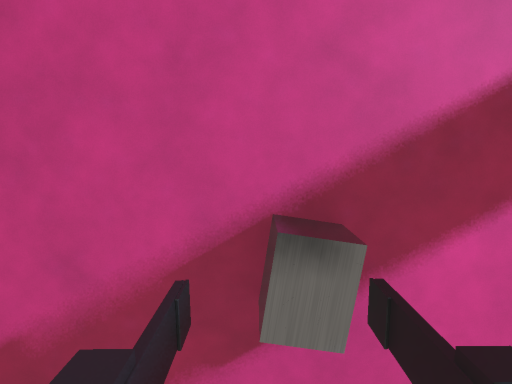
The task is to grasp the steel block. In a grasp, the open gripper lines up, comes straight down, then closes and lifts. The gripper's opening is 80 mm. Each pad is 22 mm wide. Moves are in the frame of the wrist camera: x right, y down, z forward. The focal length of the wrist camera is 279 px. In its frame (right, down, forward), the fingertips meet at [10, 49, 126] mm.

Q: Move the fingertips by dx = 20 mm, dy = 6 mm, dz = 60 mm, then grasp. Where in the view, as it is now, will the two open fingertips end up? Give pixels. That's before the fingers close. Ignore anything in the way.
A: [241, 274] and [361, 273]

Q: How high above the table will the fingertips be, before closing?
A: 19 mm

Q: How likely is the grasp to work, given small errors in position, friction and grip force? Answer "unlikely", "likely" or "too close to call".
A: likely

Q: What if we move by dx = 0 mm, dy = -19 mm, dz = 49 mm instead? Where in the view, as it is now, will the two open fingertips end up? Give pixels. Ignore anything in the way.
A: [208, 240] and [336, 238]

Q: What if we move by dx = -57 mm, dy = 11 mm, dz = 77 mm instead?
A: [136, 275] and [247, 274]

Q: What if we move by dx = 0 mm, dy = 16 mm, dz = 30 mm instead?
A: [202, 309] and [346, 307]

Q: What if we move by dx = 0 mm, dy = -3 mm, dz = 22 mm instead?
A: [200, 279] and [351, 278]
